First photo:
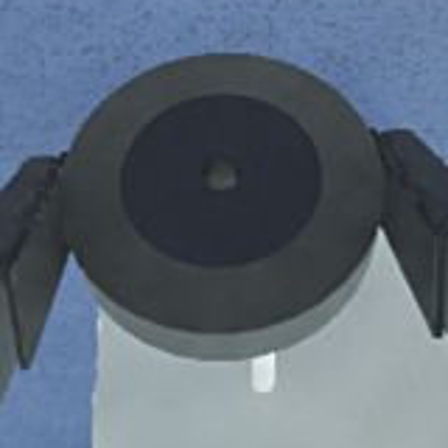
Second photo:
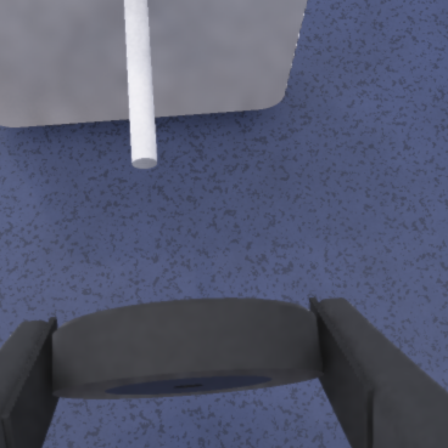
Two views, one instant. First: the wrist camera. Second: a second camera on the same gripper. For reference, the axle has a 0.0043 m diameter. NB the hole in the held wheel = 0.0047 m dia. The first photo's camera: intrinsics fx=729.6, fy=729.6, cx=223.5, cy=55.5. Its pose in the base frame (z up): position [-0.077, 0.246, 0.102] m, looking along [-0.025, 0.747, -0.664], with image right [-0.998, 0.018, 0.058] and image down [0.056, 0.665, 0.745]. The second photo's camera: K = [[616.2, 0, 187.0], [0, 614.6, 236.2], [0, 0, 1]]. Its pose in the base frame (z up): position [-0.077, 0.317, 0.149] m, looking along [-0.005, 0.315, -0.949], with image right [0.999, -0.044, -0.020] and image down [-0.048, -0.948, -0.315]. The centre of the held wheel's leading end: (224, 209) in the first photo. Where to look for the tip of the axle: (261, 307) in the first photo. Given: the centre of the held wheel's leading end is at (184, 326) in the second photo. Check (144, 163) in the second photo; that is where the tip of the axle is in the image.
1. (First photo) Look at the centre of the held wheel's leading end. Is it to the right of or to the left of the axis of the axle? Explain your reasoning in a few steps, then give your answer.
Leading end at (224, 209), axle at (261, 307)
Gap along the axis ≈ 27.8 mm
Pushed straight on, it lands at (231, 295)
Its miss has a component of 29.2 px left
Scale that way ≈ 6.12 px/mm
Offset = 29.2 / 6.12 = 4.8 mm
Answer: Left

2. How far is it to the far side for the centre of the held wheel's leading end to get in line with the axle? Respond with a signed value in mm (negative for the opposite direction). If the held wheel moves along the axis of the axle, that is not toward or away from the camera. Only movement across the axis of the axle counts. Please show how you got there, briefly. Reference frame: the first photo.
The first photo: leading end at (224, 209), axle at (261, 307)
The second photo: leading end at (184, 326), axle at (144, 163)
Let g be the gap along the axis, d the offset away from the first photo's camera, and s the offset to the right in the first photo
s ≈ -4.8 mm
In the first photo it looks 12.5 mm out along the axis: 0.38 g + 0.92 d + 0.05 s = 12.5
In the second photo it looks 26.0 mm out along the axis: 0.9 g + 0.43 d + 0.02 s = 26.0
Solving: g = 27.9 mm, d = 2.3 mm
Answer: -2.3
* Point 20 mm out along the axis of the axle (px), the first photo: (260, 249)
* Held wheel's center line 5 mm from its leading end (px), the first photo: (222, 190)
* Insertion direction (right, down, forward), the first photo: [0.05, 0.66, 0.75]
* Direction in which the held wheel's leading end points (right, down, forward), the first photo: [0.05, 0.66, 0.75]
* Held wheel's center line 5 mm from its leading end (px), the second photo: (186, 358)
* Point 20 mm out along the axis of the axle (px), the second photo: (150, 277)
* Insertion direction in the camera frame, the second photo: [-0.07, -0.95, 0.32]
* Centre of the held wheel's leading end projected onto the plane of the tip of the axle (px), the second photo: (173, 167)
